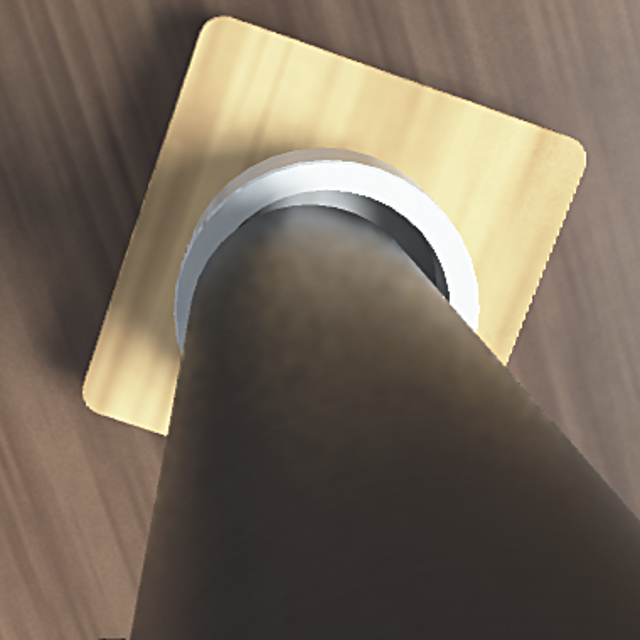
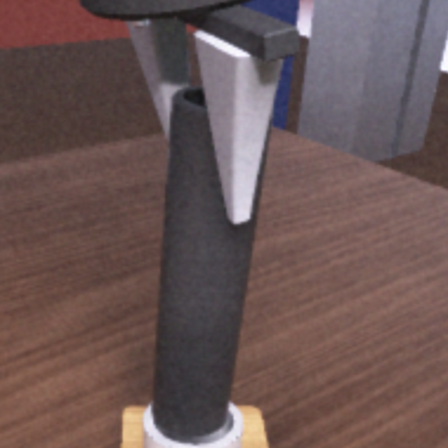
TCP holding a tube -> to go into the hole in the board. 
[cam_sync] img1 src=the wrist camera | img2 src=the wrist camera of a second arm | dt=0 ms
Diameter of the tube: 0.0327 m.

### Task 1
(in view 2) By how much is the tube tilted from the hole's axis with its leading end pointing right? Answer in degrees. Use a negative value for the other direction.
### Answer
-3

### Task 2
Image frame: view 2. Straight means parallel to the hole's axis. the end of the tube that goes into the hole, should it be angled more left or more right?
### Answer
right

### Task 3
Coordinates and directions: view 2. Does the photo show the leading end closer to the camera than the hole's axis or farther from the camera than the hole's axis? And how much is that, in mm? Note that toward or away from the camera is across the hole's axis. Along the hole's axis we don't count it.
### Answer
Farther, 2 mm

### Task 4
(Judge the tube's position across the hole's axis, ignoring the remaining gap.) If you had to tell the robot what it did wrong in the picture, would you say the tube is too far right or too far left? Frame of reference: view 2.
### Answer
I'd say it's too far left.

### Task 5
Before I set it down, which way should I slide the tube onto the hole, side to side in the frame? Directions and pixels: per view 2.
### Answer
Right

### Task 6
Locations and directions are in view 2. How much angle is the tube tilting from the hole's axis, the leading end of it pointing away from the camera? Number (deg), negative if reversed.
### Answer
+1
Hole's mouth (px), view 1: [326, 312]
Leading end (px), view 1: [308, 322]
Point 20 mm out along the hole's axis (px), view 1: [334, 353]
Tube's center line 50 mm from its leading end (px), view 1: [340, 436]
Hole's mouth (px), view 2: [193, 419]
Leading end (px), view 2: [189, 412]
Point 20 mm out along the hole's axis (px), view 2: [195, 380]
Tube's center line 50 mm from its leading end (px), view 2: [200, 308]
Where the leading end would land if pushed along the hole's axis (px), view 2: [189, 416]
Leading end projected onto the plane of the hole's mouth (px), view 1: [308, 318]

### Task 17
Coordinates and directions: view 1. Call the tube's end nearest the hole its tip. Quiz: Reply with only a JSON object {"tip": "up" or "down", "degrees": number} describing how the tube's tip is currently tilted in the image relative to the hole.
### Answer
{"tip": "down", "degrees": 2}

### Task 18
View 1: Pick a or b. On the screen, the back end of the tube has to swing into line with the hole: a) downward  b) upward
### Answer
a
